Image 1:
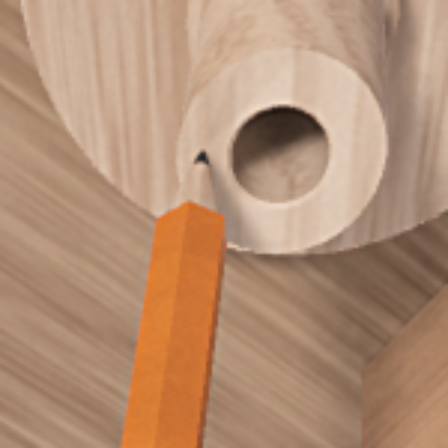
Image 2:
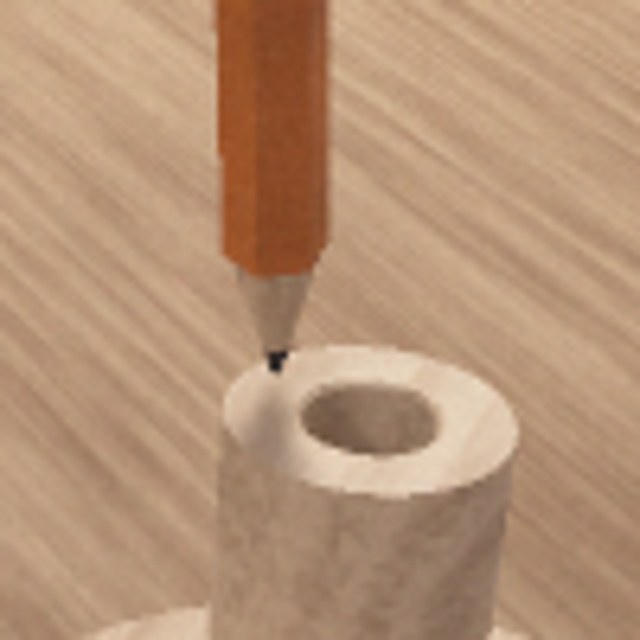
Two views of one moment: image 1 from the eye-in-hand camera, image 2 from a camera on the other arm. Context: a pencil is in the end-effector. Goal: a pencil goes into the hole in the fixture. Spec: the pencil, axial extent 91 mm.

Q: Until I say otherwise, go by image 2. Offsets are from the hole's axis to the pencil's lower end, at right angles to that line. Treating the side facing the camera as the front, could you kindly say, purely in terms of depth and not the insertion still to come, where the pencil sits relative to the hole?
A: Behind it
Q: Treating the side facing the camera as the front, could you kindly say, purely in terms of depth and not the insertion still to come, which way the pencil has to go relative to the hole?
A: Toward the front
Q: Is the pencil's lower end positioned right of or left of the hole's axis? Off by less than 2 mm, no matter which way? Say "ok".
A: left
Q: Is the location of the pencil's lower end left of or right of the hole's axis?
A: left
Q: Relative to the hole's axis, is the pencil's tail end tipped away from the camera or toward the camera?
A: toward
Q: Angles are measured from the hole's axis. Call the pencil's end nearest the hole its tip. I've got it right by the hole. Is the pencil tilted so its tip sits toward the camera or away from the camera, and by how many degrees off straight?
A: Tip away from the camera, 10°
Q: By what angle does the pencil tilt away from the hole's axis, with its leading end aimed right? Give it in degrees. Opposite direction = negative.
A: 4
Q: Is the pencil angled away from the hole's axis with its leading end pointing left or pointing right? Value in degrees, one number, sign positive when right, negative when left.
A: 4
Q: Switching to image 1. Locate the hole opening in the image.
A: (279, 158)
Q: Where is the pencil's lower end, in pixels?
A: (202, 153)
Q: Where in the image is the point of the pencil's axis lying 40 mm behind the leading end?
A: (167, 411)
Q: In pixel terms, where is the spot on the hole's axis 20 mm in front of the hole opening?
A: (272, 253)
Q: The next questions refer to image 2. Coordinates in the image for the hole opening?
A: (370, 417)
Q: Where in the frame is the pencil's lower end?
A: (276, 372)
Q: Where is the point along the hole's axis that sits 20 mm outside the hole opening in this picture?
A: (392, 208)
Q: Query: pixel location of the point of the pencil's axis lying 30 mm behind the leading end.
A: (273, 81)
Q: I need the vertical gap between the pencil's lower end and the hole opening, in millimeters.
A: 1 mm
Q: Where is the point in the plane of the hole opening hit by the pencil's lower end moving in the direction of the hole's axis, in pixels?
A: (275, 384)
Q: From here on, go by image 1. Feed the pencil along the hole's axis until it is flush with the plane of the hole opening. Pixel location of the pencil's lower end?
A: (203, 148)
